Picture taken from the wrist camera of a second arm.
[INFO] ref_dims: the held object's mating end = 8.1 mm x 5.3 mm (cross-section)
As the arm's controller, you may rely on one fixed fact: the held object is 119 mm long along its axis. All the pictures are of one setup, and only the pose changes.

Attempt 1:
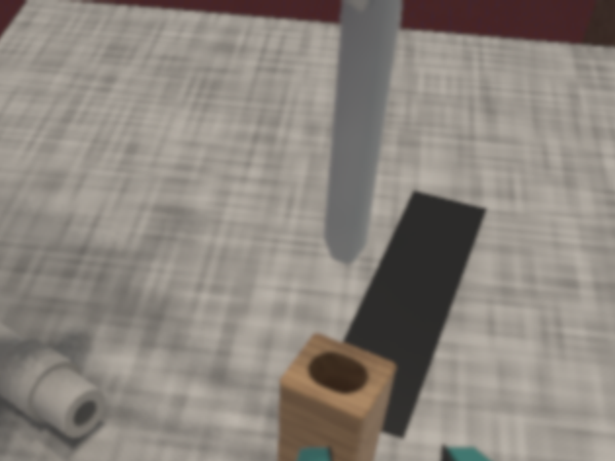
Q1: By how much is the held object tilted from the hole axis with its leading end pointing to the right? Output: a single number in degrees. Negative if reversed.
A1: 0
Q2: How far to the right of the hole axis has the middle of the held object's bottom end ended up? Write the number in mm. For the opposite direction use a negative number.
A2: -2
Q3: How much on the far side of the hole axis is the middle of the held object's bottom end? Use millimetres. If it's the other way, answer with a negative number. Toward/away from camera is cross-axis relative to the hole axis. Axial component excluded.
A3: 0
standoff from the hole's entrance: 31 mm

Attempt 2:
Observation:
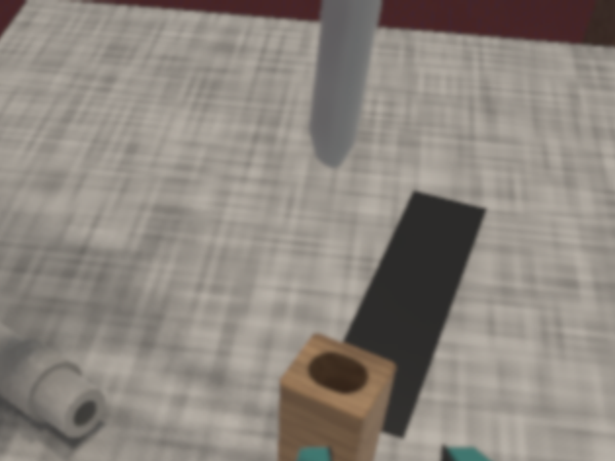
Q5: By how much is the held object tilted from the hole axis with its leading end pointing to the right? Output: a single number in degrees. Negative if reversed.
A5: -3
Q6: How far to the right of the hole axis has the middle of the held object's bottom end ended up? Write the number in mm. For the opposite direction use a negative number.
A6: -6
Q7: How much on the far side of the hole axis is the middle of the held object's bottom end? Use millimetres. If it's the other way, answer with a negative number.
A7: -5
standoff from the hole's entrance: 53 mm

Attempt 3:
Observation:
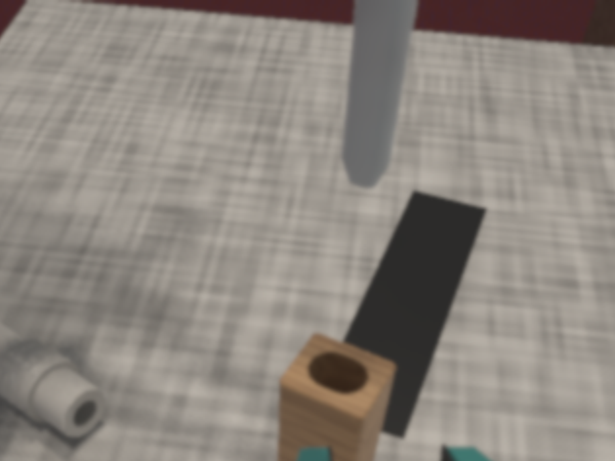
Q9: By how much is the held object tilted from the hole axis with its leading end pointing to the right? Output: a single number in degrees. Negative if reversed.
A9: 0
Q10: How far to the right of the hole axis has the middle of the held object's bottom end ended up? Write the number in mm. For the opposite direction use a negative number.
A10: 0
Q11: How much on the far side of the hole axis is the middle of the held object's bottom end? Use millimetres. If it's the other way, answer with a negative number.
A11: 0
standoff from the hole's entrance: 47 mm

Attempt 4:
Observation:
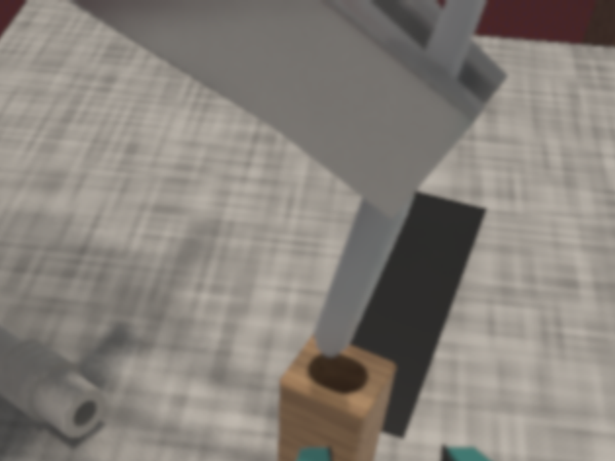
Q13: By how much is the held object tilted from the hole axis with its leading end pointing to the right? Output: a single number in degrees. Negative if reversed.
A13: -10
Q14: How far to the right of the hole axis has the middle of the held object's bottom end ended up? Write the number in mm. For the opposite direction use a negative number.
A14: -3
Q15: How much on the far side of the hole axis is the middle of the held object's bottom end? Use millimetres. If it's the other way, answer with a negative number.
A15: +2
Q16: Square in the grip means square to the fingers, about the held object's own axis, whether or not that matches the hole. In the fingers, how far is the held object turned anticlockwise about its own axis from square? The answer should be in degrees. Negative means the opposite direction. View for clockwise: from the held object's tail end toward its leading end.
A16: -7
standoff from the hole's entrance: 5 mm
